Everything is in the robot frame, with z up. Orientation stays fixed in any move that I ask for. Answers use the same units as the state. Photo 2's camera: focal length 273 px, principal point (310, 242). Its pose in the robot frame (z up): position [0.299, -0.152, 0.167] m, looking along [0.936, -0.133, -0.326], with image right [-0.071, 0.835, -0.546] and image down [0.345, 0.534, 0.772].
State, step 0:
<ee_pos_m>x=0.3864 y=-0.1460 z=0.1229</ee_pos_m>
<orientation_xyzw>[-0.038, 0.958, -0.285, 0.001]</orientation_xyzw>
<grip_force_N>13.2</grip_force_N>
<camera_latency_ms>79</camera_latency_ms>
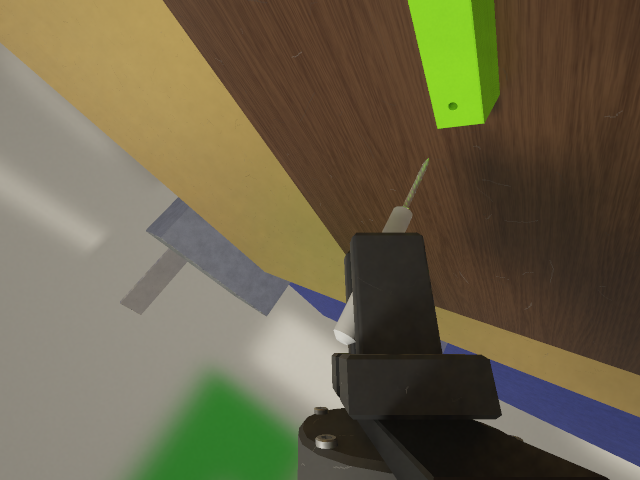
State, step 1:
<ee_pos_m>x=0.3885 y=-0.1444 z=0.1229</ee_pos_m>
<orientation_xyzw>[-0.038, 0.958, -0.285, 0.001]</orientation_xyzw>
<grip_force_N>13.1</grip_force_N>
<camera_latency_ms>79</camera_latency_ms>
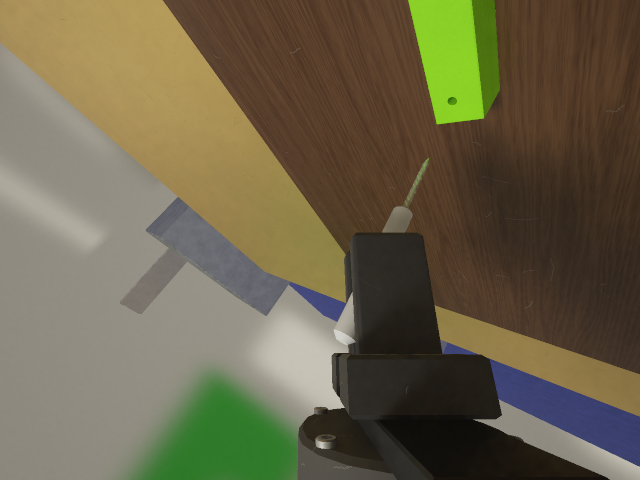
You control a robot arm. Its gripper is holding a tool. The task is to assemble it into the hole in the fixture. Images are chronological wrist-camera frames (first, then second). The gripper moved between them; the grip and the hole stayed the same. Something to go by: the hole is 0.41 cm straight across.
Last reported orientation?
[-0.038, 0.958, -0.285, 0.001]
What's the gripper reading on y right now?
-0.1444
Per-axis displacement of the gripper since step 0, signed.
x=0.0021 y=0.0016 z=0.0000
